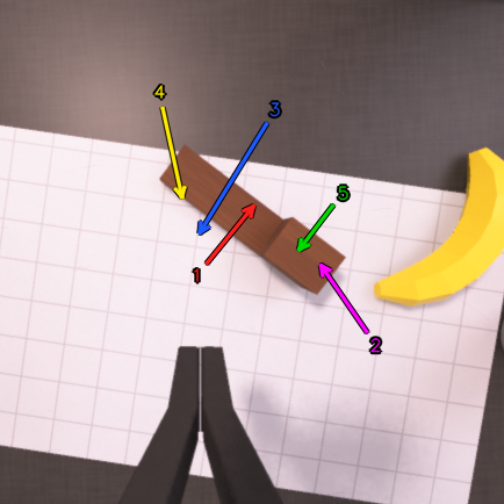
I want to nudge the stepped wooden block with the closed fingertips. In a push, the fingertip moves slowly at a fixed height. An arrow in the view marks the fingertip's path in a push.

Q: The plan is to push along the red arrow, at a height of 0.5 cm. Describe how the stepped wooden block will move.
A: It slides, and turns clockwise by about 35° (seen from above).
